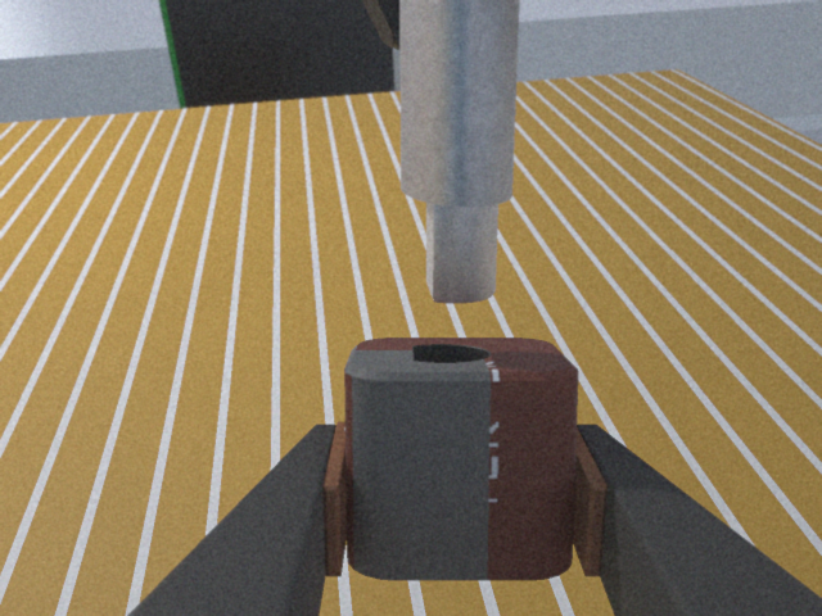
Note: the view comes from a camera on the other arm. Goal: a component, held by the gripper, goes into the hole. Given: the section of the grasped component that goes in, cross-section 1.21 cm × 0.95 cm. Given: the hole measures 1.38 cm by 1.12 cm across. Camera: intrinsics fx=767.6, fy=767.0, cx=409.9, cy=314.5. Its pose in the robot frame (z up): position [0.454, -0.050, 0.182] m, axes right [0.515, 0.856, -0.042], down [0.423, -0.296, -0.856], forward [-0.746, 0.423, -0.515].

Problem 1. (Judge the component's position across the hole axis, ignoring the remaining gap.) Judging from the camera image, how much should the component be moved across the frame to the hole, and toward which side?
1.4 mm toward the left

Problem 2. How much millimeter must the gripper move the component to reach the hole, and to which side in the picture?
1.4 mm to the left
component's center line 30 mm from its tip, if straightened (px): [454, 77]

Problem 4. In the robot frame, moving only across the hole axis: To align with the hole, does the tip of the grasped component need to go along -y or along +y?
-y

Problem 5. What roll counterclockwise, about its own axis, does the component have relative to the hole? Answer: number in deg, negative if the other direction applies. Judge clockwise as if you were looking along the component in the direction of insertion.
4

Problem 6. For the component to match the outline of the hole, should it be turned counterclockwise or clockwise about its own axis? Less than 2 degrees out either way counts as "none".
clockwise
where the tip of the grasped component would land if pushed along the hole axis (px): [452, 353]

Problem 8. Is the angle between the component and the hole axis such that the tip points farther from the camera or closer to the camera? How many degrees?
farther, 8 degrees

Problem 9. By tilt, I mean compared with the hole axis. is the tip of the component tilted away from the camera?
yes
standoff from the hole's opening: 9.0 mm

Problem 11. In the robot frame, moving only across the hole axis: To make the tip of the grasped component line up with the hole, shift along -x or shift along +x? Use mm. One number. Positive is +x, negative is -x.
-1.3

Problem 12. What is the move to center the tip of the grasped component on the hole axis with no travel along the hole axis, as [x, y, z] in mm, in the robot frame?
[-1.3, -0.8, -0.2]

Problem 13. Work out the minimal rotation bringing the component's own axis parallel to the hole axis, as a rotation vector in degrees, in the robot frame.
[-4, -7, 0]
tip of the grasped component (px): [453, 292]
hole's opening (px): [443, 352]

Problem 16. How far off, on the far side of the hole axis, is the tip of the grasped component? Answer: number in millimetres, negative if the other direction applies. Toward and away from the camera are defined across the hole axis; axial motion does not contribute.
-0.6
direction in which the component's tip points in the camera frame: [0.00, 0.96, 0.29]
